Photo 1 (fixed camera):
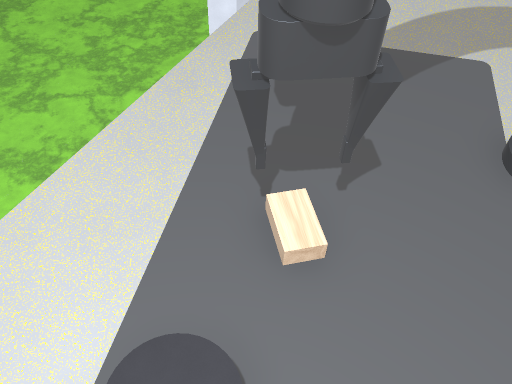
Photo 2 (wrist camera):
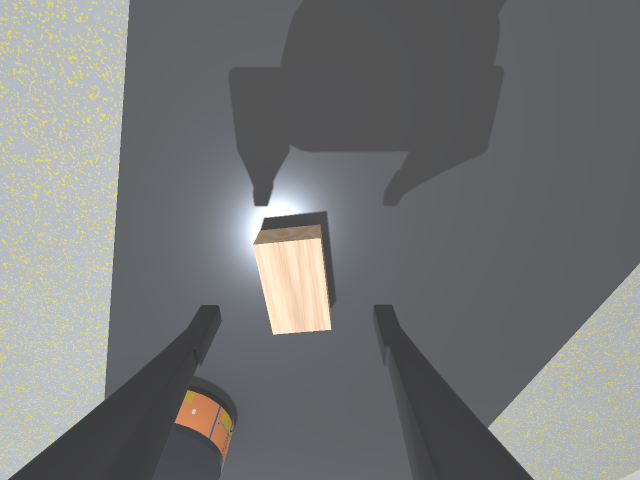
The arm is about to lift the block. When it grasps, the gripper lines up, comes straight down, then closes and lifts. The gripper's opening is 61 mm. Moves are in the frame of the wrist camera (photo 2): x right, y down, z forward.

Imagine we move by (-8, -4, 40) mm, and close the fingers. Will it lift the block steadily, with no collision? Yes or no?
No
